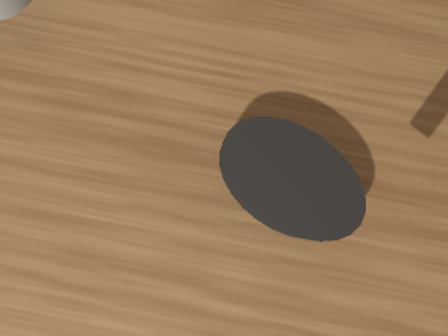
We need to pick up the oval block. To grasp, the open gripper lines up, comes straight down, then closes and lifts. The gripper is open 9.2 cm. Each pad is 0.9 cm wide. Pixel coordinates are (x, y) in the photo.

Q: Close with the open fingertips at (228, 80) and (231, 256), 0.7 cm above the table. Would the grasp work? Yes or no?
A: No
